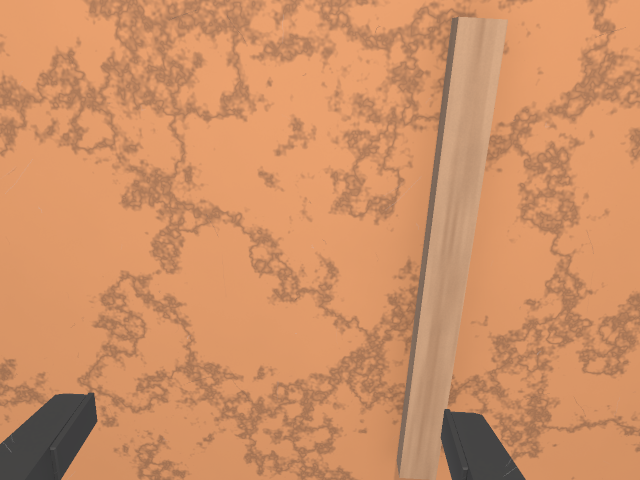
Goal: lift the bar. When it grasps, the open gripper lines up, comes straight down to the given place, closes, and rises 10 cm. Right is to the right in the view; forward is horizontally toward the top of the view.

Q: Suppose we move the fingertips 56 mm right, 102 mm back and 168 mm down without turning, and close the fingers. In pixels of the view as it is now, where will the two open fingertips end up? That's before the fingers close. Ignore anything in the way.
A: (347, 375) and (475, 381)

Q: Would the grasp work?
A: Yes

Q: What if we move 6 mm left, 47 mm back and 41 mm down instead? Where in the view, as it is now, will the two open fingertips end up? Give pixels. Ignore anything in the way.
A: (152, 451) and (384, 463)

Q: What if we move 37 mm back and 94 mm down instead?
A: (208, 335) and (390, 344)

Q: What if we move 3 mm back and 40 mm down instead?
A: (157, 324) and (414, 335)

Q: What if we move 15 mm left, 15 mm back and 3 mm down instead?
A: (43, 455) and (364, 470)

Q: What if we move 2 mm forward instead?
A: (95, 399) and (442, 415)
